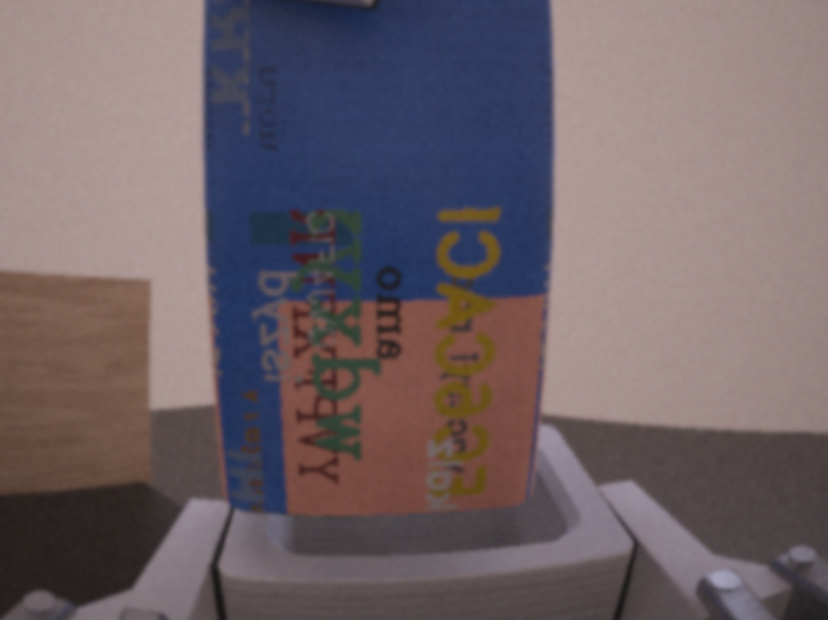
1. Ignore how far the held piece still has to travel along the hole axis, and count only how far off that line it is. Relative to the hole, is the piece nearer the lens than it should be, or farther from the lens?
Nearer
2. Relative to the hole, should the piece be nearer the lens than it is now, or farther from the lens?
Farther
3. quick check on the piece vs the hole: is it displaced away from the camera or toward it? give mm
toward the camera, 4.8 mm
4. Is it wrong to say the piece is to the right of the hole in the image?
Yes
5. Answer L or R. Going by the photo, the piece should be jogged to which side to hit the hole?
R
